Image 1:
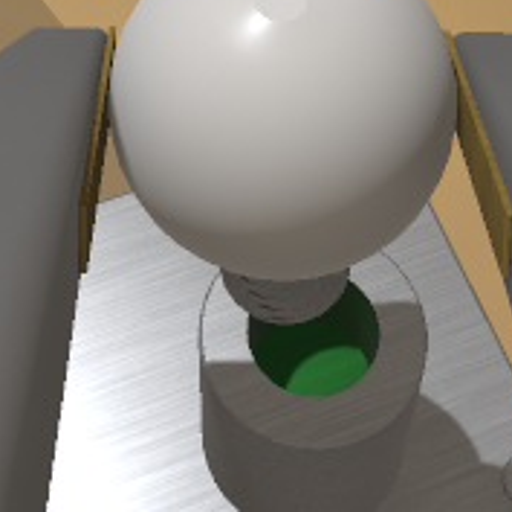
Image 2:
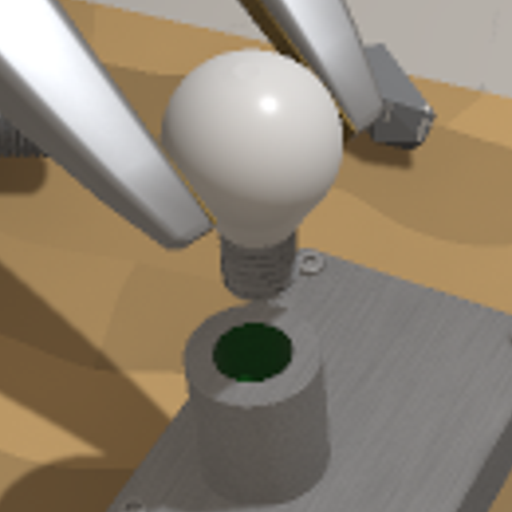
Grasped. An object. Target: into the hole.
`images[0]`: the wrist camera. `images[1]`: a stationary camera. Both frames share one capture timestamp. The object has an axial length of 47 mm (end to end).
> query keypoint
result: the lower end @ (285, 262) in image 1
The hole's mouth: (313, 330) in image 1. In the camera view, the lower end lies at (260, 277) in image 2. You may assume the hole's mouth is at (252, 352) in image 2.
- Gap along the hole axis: 16.9 mm
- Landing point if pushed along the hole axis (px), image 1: (280, 332)
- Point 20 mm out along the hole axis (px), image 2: (244, 276)
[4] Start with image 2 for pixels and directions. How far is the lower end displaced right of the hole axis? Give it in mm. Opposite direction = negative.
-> +2.8
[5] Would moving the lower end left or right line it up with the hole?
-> Left
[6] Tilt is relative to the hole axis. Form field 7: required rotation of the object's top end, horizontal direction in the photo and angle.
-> Left, 2°
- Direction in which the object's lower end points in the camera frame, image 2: [-0.03, 0.70, 0.71]
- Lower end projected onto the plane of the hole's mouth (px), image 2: (267, 341)
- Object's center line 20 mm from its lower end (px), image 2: (255, 194)
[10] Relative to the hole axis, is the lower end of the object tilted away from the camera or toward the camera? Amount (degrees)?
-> 1° toward
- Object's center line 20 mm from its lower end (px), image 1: (283, 166)
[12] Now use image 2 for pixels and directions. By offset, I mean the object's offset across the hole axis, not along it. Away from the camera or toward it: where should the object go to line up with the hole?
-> Toward it
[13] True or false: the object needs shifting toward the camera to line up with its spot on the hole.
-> True
